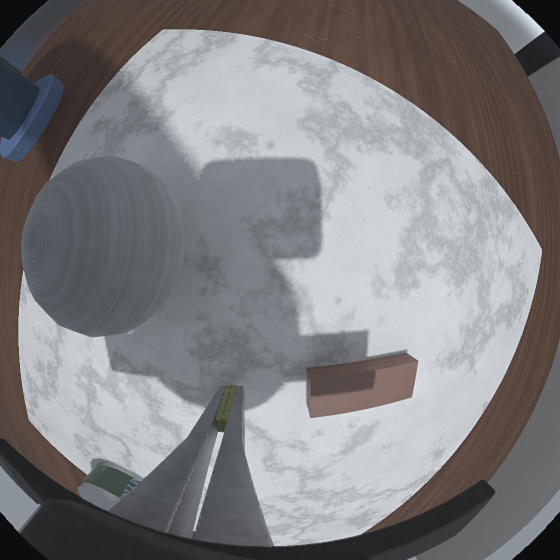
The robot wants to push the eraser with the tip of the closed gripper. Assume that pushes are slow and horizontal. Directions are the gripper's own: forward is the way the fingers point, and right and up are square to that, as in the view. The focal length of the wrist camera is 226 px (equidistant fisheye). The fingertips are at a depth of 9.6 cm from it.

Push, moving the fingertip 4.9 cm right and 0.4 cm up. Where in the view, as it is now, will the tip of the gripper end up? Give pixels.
(336, 378)

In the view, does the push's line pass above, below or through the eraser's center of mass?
Above it

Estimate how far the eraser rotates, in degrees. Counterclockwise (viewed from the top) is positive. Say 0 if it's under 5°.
-6

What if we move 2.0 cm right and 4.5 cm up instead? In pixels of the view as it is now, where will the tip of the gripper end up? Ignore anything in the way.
(271, 296)

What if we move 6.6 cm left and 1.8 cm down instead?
(127, 405)

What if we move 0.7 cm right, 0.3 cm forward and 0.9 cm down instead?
(250, 401)

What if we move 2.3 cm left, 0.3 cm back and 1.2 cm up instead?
(181, 369)
